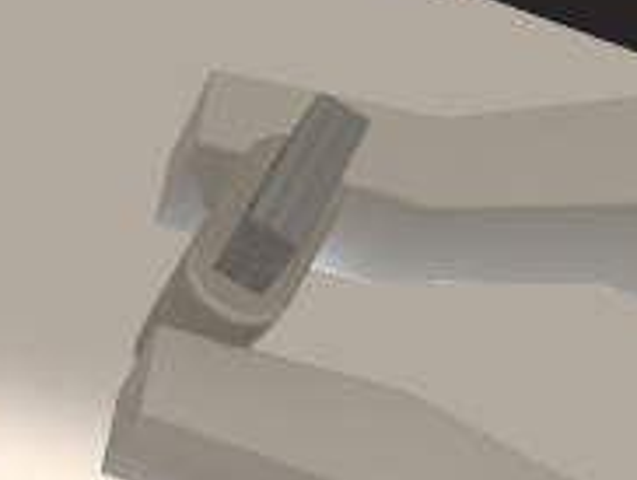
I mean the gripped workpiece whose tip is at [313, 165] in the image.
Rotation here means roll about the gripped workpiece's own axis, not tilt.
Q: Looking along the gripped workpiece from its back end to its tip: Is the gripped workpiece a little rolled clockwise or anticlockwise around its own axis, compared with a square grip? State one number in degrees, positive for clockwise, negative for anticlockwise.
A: -17
